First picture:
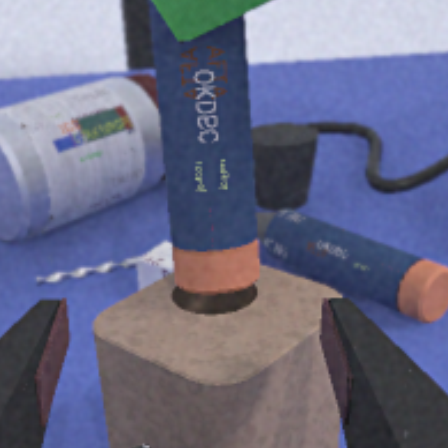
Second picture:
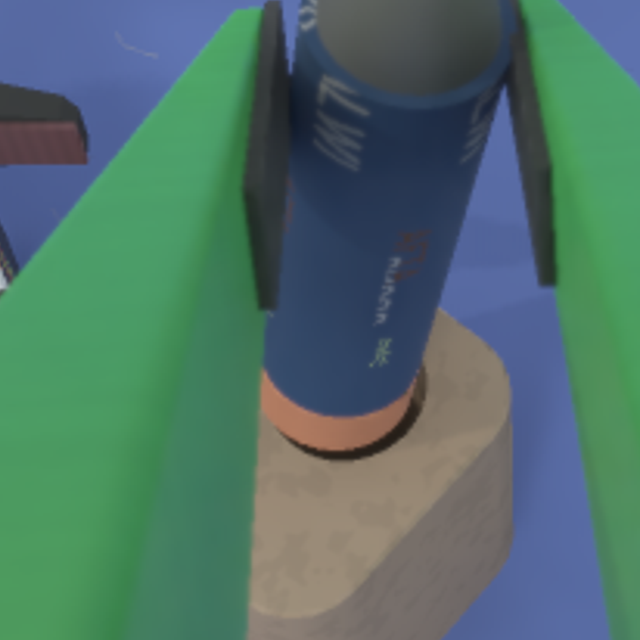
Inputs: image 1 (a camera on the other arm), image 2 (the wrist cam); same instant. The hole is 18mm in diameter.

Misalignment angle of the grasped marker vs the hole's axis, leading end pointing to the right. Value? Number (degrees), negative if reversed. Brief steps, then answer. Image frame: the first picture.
Leading end at (217, 282)
30 mm back along its center line: (206, 132)
If it were straight, that would be at (210, 138)
The difference has a component of 3.9 px to the left
At about 5.28 px/mm, that's 3.9 / 5.28 = 0.7 mm
Its top leans asin(0.7 / 30) = 1° that way, so its leading end points to the right
Final answer: +1
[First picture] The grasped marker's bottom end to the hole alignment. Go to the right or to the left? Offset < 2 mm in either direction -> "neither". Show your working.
Leading end at (217, 282), hole at (214, 293)
Gap along the axis ≈ 3.1 mm
Pushed straight in, it lands at (218, 295)
Its miss has a component of 3.6 px to the right
Scale that way ≈ 4.82 px/mm
Offset = 3.6 / 4.82 = 0.7 mm
Final answer: neither
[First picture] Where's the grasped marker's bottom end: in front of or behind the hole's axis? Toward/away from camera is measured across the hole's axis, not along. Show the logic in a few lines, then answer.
The first picture: leading end at (217, 282), hole at (214, 293)
The second picture: leading end at (333, 380), hole at (346, 386)
Let g be the gap along the axis, d the offset away from the first picture's camera, and s the offset to the right in the first picture
s ≈ 0.7 mm
In the first picture it looks 2.2 mm out along the axis: 0.88 g + 0.48 d = 2.2
In the second picture it looks -1.3 mm across the axis (right is positive): 0.98 d - 0.2 s = -1.3
Solving: g = 3.1 mm, d = -1.2 mm
Final answer: in front
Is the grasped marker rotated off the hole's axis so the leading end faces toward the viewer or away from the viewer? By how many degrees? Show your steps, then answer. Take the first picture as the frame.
If it were straight, the grasped marker would be seen about 62° from end-on
It's seen about 73° from end-on
Its top leans 73 - 62 = 11° away from the viewer, so its leading end points toward the viewer
Final answer: 11° toward
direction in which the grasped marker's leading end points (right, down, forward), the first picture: [0.08, 0.94, 0.33]
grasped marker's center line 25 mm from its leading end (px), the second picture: (357, 266)
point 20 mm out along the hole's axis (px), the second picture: (329, 302)
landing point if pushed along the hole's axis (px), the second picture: (335, 392)
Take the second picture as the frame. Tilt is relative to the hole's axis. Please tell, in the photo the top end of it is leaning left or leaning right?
right
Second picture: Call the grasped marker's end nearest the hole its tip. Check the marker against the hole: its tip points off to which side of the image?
Left
